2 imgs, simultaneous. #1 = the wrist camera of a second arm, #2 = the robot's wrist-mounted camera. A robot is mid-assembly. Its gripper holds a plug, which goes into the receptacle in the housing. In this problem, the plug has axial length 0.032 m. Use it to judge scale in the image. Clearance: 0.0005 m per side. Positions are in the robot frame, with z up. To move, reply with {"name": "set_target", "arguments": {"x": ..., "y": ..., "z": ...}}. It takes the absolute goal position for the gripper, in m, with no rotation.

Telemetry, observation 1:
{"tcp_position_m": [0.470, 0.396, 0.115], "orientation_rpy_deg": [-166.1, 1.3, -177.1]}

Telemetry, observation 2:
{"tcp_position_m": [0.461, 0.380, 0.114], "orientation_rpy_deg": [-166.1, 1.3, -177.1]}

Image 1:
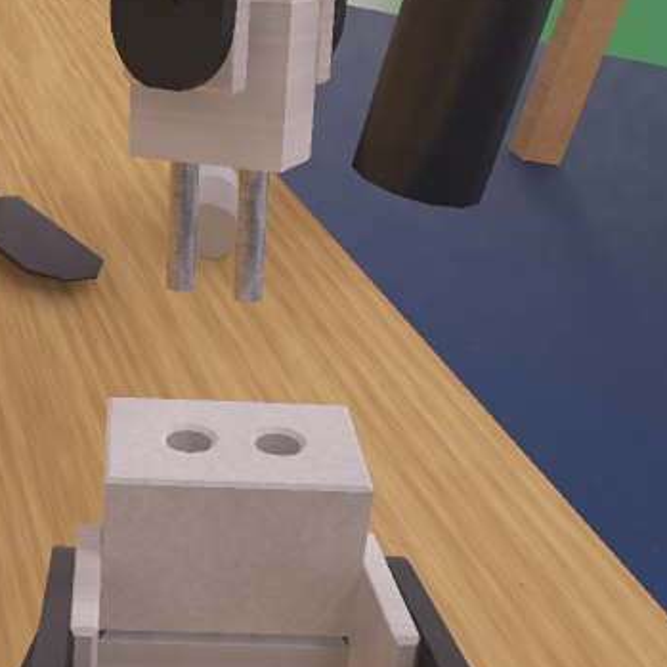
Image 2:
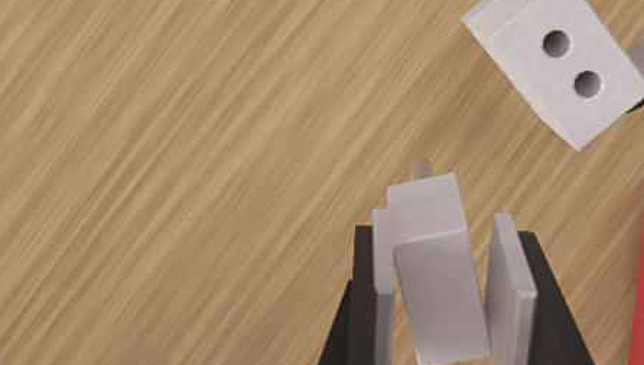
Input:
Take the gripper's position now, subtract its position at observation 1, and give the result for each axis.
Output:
[-0.009, -0.016, -0.001]
